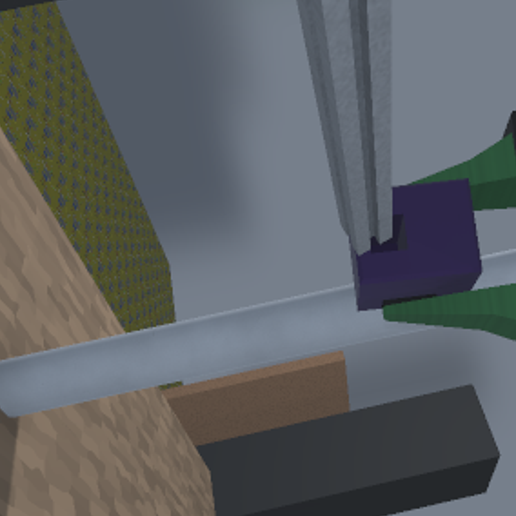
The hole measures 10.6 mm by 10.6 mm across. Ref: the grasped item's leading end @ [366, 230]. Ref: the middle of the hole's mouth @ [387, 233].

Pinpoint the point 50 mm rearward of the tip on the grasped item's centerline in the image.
[354, 119]

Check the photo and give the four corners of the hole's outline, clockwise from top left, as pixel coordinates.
[366, 217], [403, 213], [408, 249], [370, 253]

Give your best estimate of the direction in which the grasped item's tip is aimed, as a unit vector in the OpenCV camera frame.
[0.10, 0.14, 0.99]

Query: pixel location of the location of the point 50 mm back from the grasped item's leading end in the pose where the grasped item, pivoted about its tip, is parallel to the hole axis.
[376, 115]

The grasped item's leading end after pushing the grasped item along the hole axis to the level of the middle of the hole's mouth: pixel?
[364, 246]

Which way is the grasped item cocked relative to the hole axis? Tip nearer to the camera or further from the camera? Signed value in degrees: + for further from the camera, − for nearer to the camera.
1

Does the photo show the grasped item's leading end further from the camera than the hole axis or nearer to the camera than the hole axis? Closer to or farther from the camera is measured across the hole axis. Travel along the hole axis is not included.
nearer

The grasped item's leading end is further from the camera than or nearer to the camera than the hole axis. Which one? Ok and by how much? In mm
nearer, 4.4 mm

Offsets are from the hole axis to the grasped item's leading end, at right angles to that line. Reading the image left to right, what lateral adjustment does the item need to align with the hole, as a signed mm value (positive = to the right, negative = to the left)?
+5.7 mm

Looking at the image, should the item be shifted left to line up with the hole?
No

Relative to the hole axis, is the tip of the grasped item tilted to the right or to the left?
right

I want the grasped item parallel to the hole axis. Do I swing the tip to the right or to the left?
left

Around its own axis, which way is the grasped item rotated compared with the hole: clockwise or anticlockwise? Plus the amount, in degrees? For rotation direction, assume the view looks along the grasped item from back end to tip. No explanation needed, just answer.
anticlockwise, 22°

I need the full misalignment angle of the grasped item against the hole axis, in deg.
5°
